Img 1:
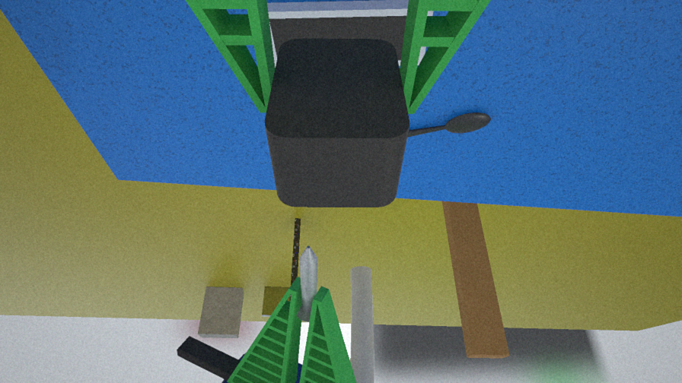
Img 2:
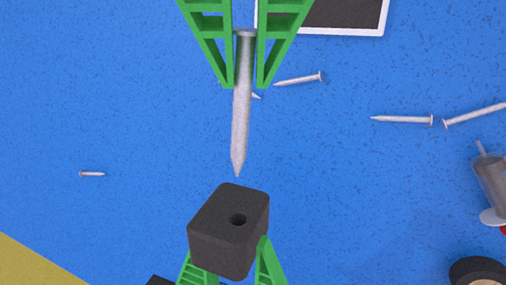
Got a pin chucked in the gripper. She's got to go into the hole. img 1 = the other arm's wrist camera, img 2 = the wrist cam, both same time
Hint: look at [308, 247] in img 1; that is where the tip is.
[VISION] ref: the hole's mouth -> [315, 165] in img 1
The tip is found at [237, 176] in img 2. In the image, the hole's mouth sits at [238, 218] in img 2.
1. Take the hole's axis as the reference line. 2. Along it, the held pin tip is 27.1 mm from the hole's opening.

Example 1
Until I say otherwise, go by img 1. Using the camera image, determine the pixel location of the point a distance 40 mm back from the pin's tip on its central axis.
[309, 298]
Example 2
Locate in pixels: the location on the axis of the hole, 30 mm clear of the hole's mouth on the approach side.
[319, 234]
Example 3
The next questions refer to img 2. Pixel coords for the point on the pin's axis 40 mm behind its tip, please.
[244, 60]
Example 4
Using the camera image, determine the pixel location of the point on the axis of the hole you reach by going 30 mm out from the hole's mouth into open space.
[237, 158]
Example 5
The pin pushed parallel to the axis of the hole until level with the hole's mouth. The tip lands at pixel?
[238, 230]
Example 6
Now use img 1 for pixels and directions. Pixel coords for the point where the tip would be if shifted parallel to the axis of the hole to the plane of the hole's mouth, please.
[302, 183]
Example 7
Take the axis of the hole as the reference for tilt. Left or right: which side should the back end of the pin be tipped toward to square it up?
Right
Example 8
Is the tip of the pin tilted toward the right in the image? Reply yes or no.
yes
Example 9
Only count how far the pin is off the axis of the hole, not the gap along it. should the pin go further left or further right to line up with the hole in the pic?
further right
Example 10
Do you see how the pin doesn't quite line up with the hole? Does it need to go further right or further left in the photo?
It needs to go further right.
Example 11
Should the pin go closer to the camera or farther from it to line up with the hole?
Farther
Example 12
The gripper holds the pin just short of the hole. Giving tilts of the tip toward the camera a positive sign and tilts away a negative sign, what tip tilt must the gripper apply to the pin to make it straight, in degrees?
-4°
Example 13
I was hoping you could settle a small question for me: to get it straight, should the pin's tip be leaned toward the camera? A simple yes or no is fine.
No
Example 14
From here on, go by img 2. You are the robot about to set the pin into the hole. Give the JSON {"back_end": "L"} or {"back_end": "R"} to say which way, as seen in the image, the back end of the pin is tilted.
{"back_end": "R"}
